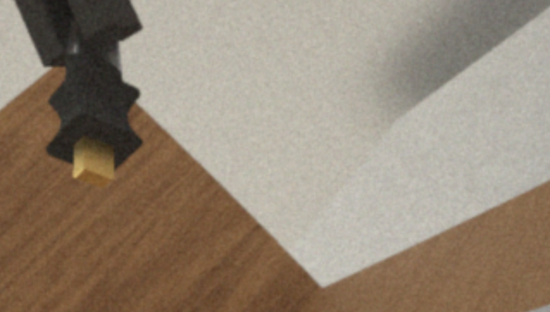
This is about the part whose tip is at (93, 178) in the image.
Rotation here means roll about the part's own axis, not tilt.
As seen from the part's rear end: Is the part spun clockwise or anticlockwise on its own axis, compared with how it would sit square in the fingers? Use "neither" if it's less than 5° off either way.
clockwise

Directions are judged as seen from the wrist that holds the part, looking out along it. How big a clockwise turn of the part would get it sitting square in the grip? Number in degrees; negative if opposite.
-16

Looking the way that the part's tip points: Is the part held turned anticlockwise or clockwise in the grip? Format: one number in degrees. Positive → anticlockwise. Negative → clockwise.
-16
